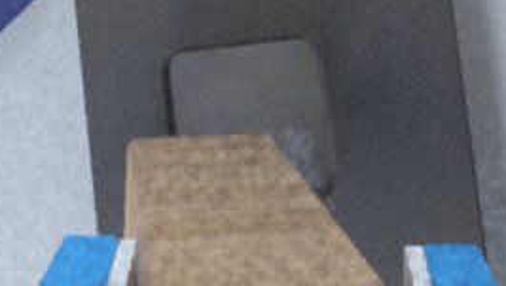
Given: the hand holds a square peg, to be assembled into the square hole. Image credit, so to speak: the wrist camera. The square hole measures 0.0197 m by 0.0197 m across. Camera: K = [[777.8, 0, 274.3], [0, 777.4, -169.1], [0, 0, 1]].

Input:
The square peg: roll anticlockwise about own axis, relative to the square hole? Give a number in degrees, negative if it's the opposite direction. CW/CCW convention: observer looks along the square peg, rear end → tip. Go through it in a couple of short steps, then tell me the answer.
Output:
Across its tip, its midline runs from (125, 216) to (270, 206)
Matched to the square hole, that would run from (125, 227) to (270, 196)
So it's rolled about 8° clockwise
So: -8

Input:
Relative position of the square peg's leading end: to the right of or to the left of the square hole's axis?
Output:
left

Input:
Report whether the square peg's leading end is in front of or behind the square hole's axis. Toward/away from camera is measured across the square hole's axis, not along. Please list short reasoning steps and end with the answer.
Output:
Tip at (199, 211), square hole at (249, 123)
Gap along the axis ≈ 9.1 mm
Pushed straight in, it lands at (207, 182)
Its miss has a component of 67.7 px away from the viewer
Scale that way ≈ 7.86 px/mm
Offset = 67.7 / 7.86 = 8.6 mm
So: behind

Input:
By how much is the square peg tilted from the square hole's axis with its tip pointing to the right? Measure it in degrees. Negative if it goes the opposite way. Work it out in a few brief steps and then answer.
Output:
Tip at (199, 211)
10 mm back along its center line: (212, 247)
If it were straight, that would be at (188, 250)
The difference has a component of 22.1 px to the right
At about 9.44 px/mm, that's 22.1 / 9.44 = 2.3 mm
Its rear end leans asin(2.3 / 10) = 13° that way, so its tip points to the left
So: -13

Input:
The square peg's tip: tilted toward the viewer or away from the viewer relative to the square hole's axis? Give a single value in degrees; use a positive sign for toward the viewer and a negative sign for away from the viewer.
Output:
-4

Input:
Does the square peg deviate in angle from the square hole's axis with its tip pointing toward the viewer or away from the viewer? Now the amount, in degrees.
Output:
4° away

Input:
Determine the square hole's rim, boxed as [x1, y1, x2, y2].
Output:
[166, 38, 333, 209]

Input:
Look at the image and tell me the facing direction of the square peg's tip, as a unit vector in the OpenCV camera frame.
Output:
[-0.23, 0.09, 0.97]
